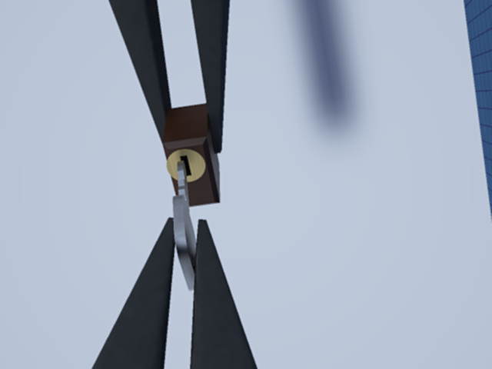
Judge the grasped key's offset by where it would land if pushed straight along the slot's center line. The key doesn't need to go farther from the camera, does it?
Yes, it does.
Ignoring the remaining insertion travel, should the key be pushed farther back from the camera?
Yes.
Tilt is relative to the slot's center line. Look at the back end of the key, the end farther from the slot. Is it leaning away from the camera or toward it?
Away
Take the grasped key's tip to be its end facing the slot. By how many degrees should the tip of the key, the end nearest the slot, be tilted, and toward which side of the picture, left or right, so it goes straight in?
5.9° to the right
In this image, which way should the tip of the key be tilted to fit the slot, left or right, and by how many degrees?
Right, 5.9 degrees
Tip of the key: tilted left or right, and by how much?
Left by 5.9°
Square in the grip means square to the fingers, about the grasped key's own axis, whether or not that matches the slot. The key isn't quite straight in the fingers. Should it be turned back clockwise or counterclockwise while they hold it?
It should be turned back clockwise, 13.9 degrees.
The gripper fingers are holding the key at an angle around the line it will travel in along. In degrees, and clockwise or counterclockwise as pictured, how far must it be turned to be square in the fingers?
13.9 degrees, clockwise
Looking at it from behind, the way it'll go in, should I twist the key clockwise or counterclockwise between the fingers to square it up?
clockwise
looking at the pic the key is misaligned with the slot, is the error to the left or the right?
to the left
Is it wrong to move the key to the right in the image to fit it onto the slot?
No
